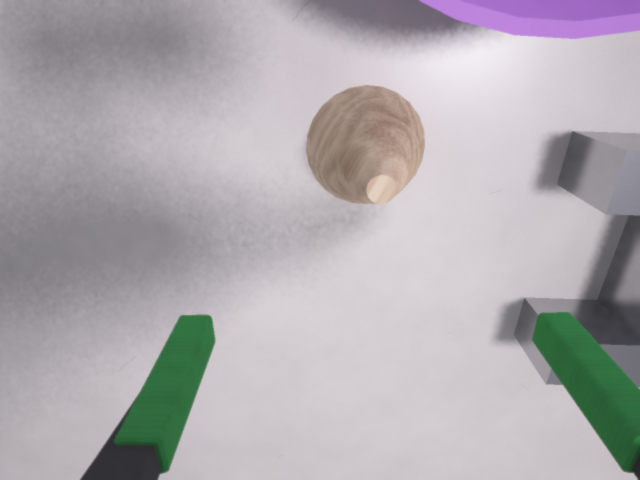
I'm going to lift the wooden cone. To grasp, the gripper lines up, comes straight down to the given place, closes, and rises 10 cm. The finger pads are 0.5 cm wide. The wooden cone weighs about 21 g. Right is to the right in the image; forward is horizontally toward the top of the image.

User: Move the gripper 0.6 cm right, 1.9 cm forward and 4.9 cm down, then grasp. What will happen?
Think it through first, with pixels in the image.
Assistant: Open fingertips: (266, 177) and (494, 174)
Their height above the table: 4.0 cm
Way in: clear.
The fingers overlap it by 1.1 cm from their tips.
Width at the pads: 1.5 cm
Once gripped, the pads press on it about 20° from head-on.
Weight: about 21 g
Center of mass: (369, 157), 0.1 cm horizontally from the middle of where it's gripped
The pads can hold that.
Answer: It's held firmly, and lifts cleanly.

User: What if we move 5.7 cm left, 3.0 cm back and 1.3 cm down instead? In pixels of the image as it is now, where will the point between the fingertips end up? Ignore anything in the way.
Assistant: (155, 386)

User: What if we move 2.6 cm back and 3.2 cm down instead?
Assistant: (357, 332)
